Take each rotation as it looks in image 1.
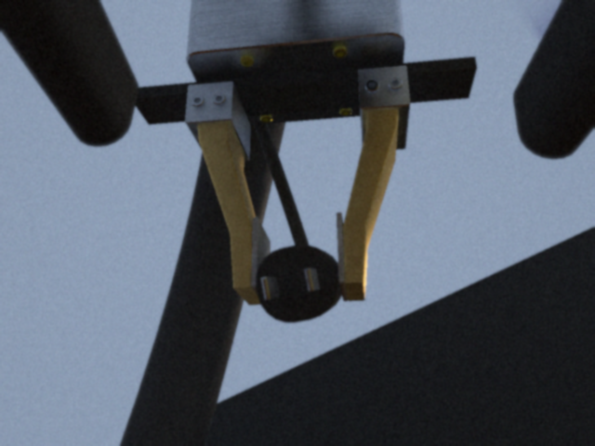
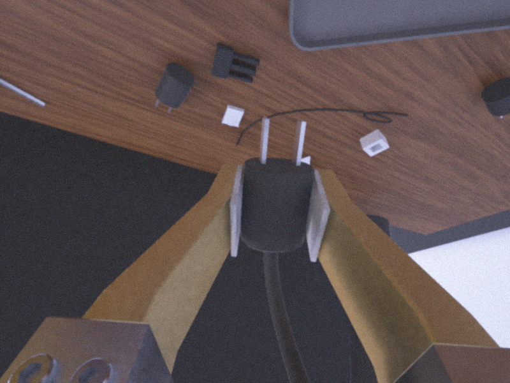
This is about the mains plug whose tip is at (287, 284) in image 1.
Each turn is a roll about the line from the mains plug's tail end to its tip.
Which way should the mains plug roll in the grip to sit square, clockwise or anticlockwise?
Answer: Clockwise
